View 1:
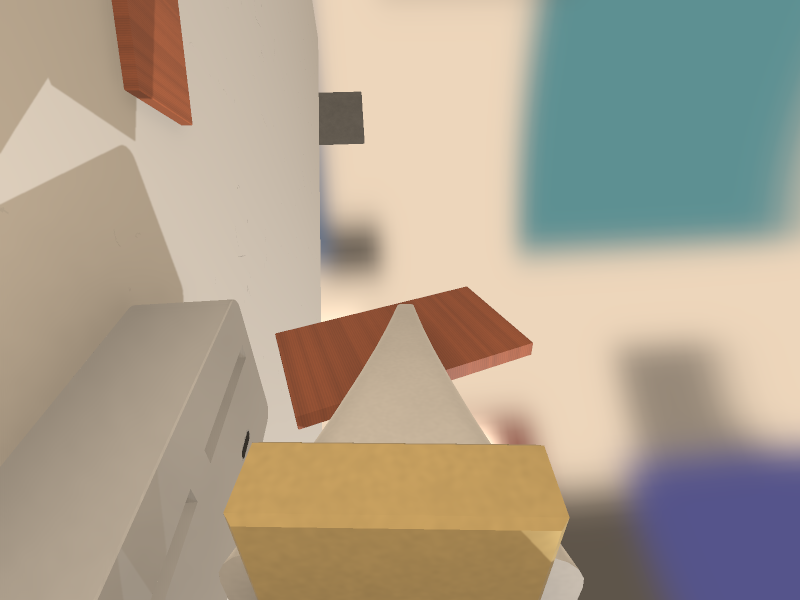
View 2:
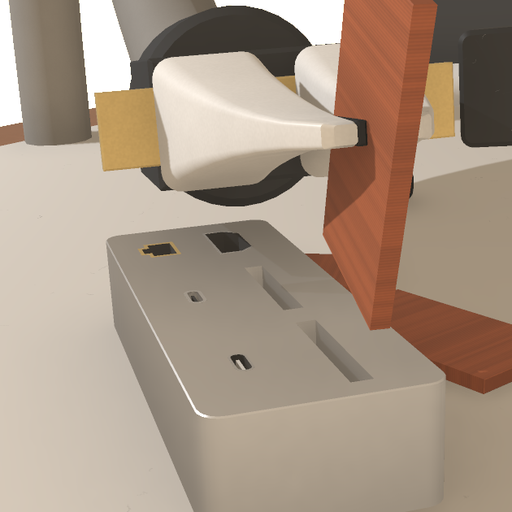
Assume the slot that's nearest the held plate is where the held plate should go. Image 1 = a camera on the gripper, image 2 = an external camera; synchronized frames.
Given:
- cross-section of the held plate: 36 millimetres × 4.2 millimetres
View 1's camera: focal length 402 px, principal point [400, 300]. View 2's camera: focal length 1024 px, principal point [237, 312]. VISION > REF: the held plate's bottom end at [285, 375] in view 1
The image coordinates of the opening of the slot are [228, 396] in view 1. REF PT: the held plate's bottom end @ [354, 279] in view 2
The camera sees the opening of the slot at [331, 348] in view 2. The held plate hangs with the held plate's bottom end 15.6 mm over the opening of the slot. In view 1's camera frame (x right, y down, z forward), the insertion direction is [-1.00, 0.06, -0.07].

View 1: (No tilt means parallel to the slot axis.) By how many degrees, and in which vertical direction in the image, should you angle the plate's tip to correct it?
12° up

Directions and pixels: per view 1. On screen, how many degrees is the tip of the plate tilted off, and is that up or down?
12°, down

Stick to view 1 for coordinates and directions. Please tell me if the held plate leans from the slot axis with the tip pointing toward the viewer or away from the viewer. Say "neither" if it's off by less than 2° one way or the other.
toward

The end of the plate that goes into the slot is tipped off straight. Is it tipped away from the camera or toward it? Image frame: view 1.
toward

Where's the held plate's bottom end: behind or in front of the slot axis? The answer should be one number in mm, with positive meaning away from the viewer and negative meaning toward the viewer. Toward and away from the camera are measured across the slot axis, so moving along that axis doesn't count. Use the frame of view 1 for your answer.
-3

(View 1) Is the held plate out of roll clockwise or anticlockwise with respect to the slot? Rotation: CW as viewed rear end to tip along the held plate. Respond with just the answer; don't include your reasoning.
clockwise
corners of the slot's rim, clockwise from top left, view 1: [242, 344], [246, 357], [210, 463], [204, 450]
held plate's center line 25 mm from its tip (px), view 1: [373, 350]
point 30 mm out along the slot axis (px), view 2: [328, 215]
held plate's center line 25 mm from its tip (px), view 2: [366, 175]
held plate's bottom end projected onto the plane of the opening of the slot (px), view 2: [355, 347]
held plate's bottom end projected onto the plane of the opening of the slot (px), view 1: [224, 380]
